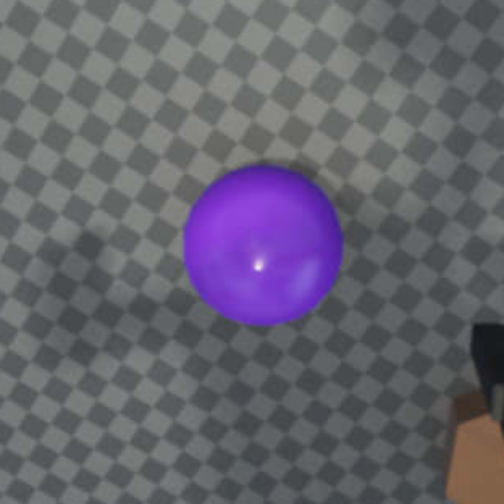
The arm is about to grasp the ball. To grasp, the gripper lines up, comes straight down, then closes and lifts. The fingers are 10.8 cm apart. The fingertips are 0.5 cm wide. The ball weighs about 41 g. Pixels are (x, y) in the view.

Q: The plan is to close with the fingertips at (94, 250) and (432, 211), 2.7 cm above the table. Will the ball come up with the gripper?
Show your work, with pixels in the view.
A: Way in: clear.
The fingers overlap it by 2.4 cm from their tips.
Width at the pads: 4.9 cm
Once gripped, the pads press on it about 15° from head-on.
Weight: about 41 g
Center of mass: (263, 244), 0.5 cm horizontally from the middle of where it's gripped
The pads can hold that.
Answer: Yes
